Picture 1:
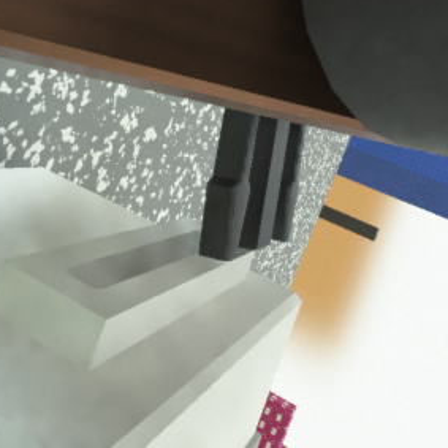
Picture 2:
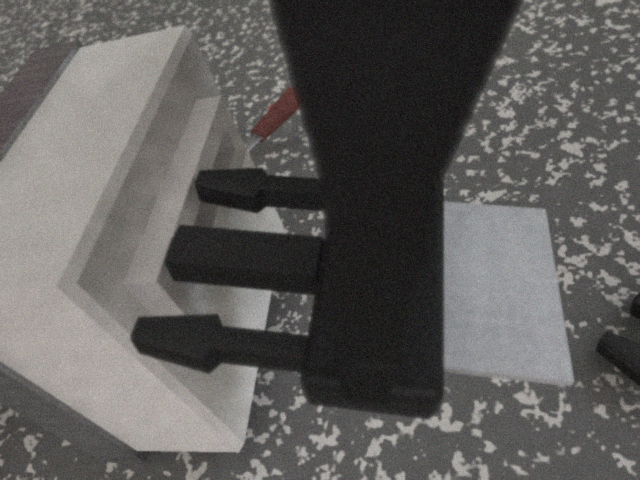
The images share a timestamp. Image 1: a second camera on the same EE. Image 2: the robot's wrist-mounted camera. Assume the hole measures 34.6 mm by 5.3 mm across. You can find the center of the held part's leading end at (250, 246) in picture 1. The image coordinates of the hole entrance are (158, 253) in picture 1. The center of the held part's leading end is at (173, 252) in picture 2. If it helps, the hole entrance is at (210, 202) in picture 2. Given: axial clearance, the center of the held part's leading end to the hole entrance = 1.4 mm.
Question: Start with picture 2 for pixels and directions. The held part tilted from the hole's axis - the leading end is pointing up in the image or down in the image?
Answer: Up
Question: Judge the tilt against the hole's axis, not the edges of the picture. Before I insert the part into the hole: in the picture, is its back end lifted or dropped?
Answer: Dropped
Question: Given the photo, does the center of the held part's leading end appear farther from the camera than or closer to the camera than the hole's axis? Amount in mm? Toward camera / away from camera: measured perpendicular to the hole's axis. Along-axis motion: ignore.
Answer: 16.7 mm closer
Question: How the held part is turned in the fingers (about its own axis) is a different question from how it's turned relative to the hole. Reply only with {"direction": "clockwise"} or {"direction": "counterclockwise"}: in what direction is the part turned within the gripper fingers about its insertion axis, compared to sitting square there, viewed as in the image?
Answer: {"direction": "counterclockwise"}
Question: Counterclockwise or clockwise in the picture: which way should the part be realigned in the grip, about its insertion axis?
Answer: clockwise
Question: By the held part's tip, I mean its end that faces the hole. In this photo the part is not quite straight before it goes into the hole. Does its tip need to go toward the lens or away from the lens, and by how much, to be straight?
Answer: Away from the lens, 7°
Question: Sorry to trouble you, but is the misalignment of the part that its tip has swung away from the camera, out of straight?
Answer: No
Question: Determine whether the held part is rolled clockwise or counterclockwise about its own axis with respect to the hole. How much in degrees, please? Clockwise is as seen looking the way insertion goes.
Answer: 0 degrees
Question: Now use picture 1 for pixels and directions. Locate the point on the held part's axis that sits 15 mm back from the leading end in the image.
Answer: (265, 153)
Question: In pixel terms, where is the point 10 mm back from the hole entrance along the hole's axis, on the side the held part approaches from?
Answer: (184, 184)
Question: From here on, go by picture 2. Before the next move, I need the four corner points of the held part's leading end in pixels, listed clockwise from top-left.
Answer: (200, 168), (206, 188), (140, 355), (129, 338)
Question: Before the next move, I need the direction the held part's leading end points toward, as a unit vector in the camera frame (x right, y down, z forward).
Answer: [-0.99, -0.08, 0.13]
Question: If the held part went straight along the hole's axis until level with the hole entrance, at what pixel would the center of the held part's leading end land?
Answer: (164, 253)
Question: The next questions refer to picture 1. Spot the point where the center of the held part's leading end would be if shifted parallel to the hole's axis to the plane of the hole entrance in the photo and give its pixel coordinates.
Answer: (247, 254)
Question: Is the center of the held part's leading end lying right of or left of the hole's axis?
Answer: Right
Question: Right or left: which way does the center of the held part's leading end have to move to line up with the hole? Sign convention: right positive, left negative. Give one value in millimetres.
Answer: -12.4
